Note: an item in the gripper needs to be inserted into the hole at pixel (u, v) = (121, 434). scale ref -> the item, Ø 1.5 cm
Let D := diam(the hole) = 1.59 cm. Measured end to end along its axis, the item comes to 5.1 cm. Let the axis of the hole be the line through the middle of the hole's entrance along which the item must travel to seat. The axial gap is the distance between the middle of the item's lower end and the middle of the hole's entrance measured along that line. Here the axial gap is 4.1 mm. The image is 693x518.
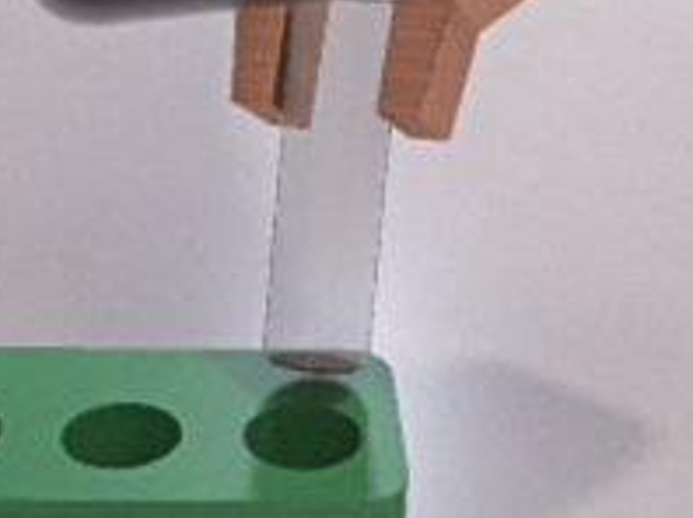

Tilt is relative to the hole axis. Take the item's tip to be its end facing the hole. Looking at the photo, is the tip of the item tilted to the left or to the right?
To the left.
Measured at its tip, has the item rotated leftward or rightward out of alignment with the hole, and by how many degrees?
Leftward, 5°
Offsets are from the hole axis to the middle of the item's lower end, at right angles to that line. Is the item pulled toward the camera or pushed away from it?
pushed
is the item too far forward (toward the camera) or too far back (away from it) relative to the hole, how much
too far back, 11.0 mm
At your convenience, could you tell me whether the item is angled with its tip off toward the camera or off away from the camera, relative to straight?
Toward
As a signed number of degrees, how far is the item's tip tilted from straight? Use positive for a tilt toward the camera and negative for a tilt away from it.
+17°
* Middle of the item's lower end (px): (315, 362)
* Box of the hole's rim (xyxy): [60, 402, 182, 469]
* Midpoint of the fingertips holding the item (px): (340, 121)
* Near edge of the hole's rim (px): (117, 469)
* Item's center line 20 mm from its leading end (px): (328, 220)
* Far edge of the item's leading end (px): (310, 352)
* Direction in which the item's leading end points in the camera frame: [-0.09, 0.99, 0.09]
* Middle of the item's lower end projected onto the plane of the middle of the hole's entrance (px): (314, 387)
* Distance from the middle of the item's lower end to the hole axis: 28.3 mm
